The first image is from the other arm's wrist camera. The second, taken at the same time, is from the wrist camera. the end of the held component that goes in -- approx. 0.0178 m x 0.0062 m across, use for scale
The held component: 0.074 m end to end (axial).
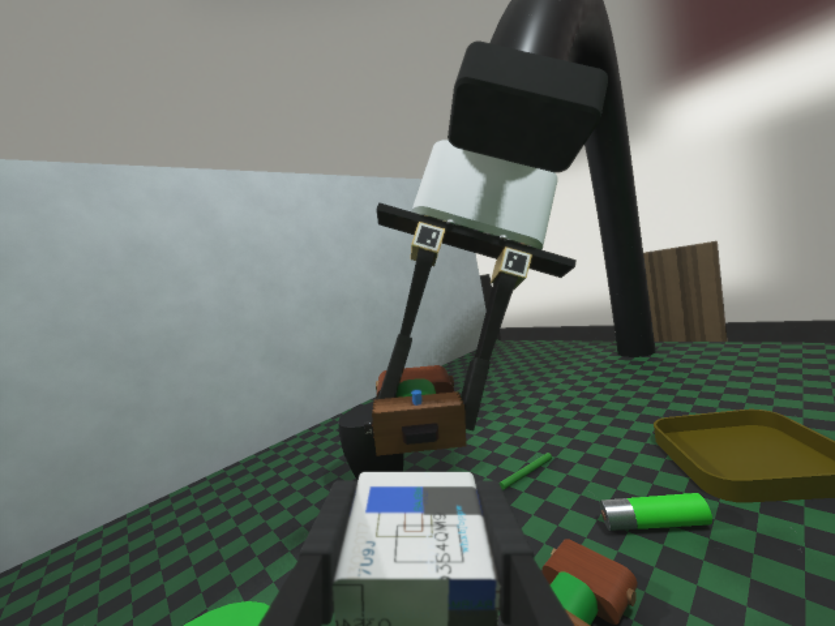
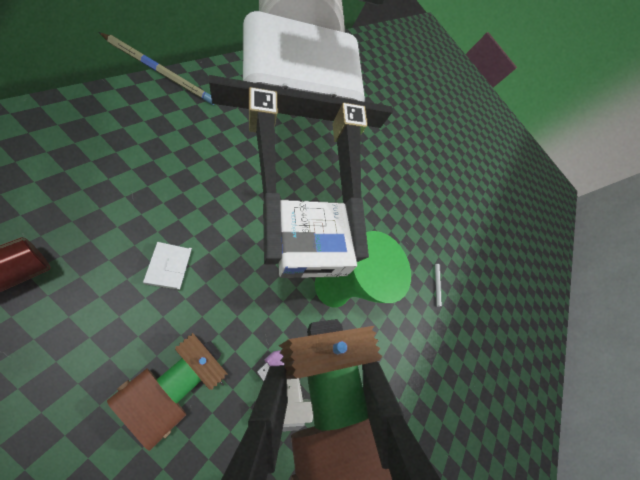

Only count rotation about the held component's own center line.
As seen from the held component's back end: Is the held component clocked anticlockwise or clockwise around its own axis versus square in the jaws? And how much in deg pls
20° clockwise

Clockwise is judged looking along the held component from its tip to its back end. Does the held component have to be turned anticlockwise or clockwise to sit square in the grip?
clockwise

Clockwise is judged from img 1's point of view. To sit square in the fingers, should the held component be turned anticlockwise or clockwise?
clockwise

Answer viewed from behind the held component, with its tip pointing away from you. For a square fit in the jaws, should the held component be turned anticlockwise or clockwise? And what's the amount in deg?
20° anticlockwise
